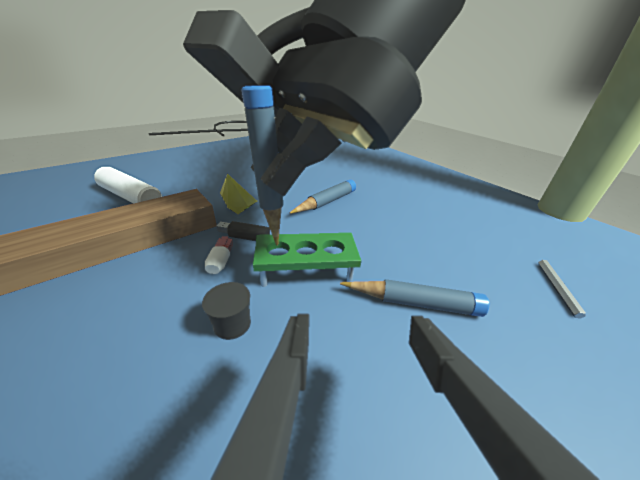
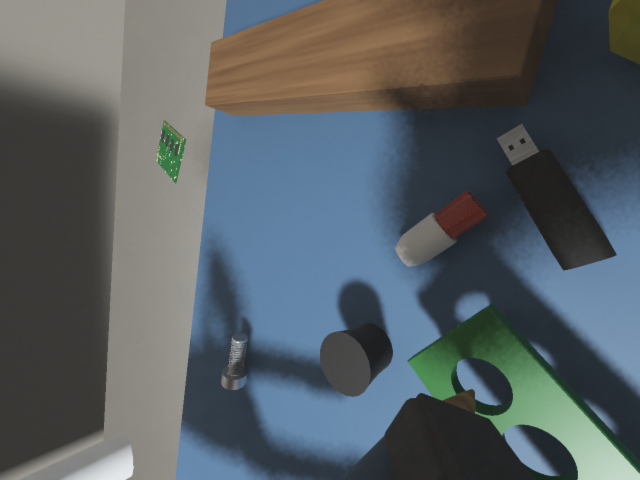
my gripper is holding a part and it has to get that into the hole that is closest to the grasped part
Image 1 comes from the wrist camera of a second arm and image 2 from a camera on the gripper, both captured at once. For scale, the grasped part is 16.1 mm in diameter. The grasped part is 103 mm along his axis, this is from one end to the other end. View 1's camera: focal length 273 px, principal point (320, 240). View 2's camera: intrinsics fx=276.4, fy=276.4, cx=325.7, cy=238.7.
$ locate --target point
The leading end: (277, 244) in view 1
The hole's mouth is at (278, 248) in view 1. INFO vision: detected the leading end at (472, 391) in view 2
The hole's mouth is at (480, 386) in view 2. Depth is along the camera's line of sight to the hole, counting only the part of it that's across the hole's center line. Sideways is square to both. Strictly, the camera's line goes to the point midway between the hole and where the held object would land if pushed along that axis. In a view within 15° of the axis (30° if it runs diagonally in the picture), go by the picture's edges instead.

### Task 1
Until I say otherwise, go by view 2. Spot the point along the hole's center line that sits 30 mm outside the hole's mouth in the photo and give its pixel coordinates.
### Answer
(452, 440)
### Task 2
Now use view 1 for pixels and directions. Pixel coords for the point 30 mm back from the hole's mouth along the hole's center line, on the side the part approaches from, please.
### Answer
(276, 214)
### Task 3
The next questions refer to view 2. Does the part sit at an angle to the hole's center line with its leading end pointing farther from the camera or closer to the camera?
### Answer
Farther
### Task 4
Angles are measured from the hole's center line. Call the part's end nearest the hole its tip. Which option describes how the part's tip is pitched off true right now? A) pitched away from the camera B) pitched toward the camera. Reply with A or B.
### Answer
A
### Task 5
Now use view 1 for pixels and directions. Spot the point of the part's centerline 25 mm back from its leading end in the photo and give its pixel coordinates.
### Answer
(273, 214)
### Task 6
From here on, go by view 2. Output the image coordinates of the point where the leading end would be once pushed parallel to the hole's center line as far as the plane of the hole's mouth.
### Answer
(475, 385)
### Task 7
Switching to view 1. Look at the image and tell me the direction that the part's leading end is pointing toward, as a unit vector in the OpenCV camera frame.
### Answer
[0.03, 0.85, 0.53]
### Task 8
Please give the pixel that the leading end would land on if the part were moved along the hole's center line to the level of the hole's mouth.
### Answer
(277, 249)
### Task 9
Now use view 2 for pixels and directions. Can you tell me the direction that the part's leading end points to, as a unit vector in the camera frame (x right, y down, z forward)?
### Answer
[0.63, 0.08, 0.77]
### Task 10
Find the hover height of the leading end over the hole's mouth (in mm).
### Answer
4.3
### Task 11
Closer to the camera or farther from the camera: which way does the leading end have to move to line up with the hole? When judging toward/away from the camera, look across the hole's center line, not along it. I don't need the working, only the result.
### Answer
Closer
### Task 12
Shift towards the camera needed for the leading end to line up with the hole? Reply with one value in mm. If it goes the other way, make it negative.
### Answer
0.8
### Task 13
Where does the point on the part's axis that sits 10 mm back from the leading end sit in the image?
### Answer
(464, 404)
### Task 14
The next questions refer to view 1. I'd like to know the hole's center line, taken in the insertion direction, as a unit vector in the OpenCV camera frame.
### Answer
[-0.04, 0.81, 0.59]
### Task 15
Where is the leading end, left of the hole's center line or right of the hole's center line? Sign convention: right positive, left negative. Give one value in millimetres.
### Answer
-0.7
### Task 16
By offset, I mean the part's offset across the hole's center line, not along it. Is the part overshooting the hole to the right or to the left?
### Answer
left
